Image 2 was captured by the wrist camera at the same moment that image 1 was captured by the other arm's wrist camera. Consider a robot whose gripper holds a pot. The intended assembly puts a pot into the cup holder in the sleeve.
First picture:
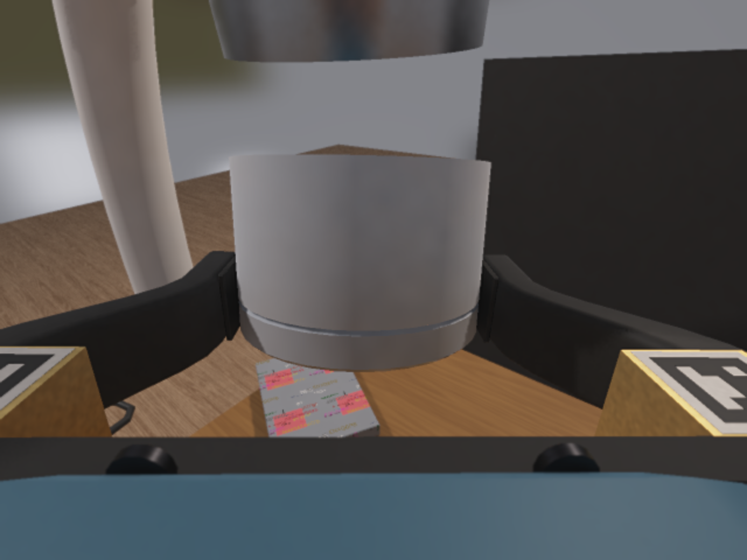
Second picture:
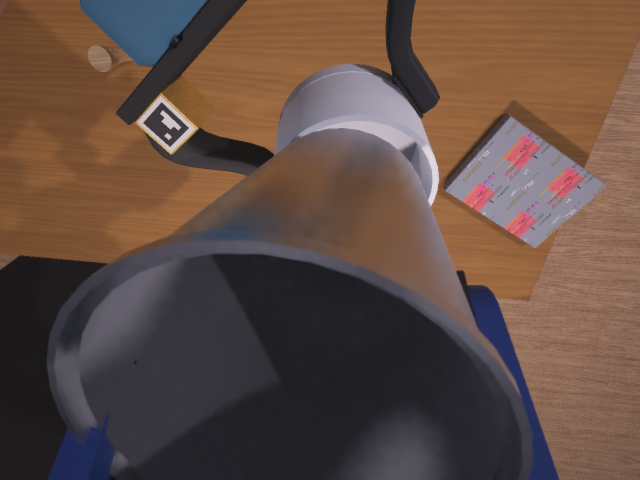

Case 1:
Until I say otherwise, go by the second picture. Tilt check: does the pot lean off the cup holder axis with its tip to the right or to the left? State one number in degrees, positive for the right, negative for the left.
+8
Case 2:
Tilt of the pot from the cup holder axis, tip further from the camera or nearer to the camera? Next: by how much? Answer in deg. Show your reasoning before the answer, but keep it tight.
If it were straight, the pot would be seen about 42° from end-on
It's seen about 25° from end-on
Its rear end leans 42 - 25 = 17° nearer to the camera, so its tip points further from the camera
So: 17° further
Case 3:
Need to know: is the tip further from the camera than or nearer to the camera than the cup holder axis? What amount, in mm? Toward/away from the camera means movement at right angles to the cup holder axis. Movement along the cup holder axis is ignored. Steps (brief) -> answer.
The second picture: tip at (340, 212), cup holder at (353, 192)
The first picture: tip at (354, 48), cup holder at (361, 161)
Let g be the gap along the axis, d the offset away from the second picture's camera, and s the offset to the right in the second picture
s ≈ -4.4 mm
In the second picture it looks 5.1 mm out along the axis: 0.63 g + 0.78 d + 0.02 s = 5.1
In the first picture it looks 20.0 mm out along the axis: 1.0 g - 0.03 d - 0.02 s = 20.0
Solving: g = 19.6 mm, d = -9.2 mm
So: 9.2 mm nearer
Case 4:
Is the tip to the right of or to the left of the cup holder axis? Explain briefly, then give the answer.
Tip at (340, 212), cup holder at (353, 192)
Gap along the axis ≈ 19.7 mm
Pushed straight in, it lands at (338, 171)
Its miss has a component of 13.5 px to the left
Scale that way ≈ 3.09 px/mm
Offset = 13.5 / 3.09 = 4.4 mm
So: Left
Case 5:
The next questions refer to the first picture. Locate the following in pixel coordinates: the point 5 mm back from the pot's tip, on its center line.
(352, 16)
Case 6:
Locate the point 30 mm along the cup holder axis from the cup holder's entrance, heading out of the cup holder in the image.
(363, 7)
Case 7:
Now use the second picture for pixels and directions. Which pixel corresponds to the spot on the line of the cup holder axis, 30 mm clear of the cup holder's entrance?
(360, 260)
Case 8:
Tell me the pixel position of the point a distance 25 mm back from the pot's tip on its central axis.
(327, 258)
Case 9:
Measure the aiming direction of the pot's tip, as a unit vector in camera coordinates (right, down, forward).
[0.16, -0.47, 0.87]
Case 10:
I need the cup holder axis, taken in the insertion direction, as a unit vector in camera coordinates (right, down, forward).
[0.00, -0.71, 0.70]
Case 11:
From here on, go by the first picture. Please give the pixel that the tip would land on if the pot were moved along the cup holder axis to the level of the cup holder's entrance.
(353, 159)
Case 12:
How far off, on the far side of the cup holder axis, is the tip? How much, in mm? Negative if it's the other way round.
-10.0
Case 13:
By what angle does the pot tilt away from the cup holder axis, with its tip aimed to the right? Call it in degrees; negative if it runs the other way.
+4
